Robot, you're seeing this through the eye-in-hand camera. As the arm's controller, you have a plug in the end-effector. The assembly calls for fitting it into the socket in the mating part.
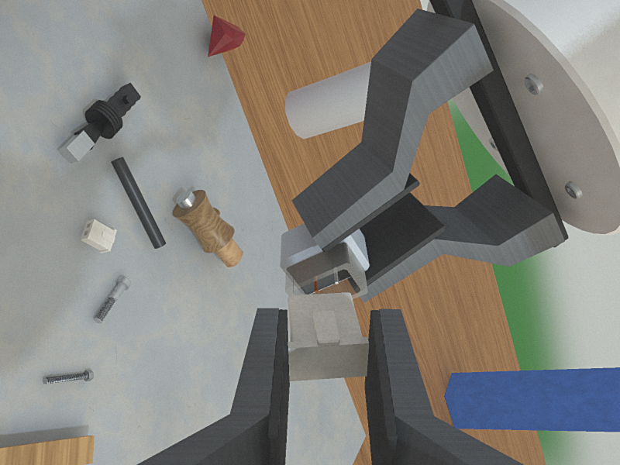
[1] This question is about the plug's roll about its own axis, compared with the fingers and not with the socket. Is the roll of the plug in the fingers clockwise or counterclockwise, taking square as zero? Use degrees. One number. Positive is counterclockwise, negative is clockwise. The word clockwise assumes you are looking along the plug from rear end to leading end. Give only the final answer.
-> 1
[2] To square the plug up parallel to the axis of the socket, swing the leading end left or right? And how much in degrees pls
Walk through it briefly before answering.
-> Leading end at [319, 307]
10 mm back along its center line: [323, 335]
If it were straight, that would be at [321, 340]
The difference has a component of 3.2 px right
At about 4.5 px/mm, that's 3.2 / 4.5 = 0.7 mm
Its rear end leans asin(0.7 / 10) = 4° that way, so its leading end points left
So: Right, 4°
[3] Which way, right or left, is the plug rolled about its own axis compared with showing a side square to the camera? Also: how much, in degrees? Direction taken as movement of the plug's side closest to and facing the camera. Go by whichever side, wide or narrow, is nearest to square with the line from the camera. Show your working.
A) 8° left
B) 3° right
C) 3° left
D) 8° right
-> Across its leading end, its midline runs from [287, 309] to [350, 306]
Square to the camera, that would run from [288, 313] to [350, 302]
So it's rolled about 8° right
So: D
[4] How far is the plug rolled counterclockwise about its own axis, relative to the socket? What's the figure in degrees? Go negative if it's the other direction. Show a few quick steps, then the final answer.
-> Across its leading end, its midline runs from [287, 309] to [350, 306]
Matched to the socket, that would run from [292, 321] to [346, 293]
So it's rolled about 29° clockwise
So: -29
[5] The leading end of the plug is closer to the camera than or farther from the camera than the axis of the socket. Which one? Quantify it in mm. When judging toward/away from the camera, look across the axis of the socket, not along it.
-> Closer, 4.2 mm
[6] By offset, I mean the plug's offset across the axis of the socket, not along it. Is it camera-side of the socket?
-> Yes.
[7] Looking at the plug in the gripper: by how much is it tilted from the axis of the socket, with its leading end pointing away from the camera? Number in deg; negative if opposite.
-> 8
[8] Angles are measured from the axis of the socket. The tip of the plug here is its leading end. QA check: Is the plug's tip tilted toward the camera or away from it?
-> The tip is tilted 8° away from the camera.
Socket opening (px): [326, 291]
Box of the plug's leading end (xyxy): [287, 291, 351, 324]
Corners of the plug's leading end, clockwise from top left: [287, 295], [351, 291], [350, 320], [288, 324]
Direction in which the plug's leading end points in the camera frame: [-0.09, -0.48, 0.87]
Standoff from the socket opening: 10.0 mm
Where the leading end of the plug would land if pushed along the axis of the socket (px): [317, 279]
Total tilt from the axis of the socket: 9°
